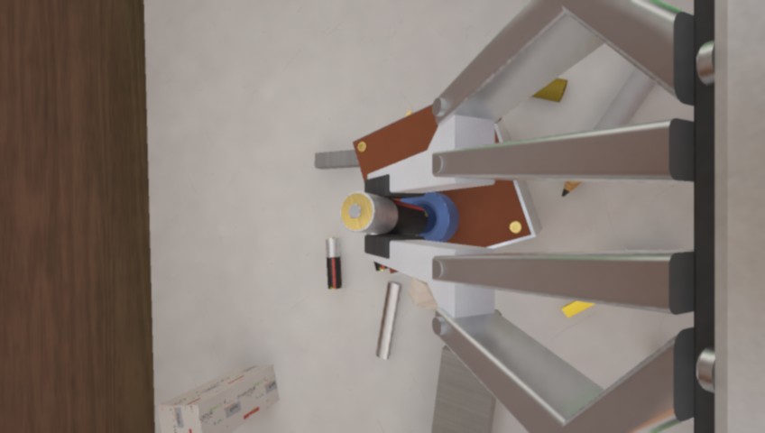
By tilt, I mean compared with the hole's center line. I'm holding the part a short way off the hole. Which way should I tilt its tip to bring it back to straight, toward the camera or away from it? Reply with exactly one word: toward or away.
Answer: away
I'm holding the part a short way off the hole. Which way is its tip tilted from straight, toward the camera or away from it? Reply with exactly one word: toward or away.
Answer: toward
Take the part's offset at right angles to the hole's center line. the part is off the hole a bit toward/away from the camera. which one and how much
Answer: away, 0.9 mm
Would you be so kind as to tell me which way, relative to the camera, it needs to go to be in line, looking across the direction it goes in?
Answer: Toward the camera
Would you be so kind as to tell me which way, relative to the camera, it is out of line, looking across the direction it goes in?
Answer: Away from the camera
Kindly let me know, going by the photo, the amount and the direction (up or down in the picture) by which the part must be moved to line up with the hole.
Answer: Up, 0.9 mm
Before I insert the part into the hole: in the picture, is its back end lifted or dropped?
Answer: Lifted
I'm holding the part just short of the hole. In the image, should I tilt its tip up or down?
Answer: Up
